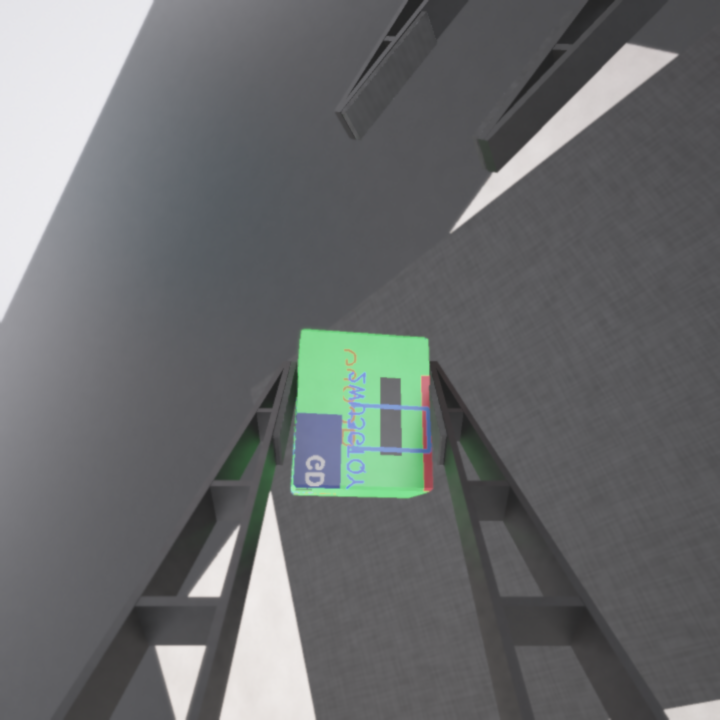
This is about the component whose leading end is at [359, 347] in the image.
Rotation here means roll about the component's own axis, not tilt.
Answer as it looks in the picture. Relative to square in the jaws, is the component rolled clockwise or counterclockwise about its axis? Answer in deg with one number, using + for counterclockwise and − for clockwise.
-9

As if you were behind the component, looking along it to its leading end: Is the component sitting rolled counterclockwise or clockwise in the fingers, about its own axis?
clockwise

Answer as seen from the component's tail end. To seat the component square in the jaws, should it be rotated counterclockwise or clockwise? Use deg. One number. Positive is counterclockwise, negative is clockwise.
9

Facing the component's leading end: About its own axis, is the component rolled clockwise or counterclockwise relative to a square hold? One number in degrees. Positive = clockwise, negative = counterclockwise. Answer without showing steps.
-9
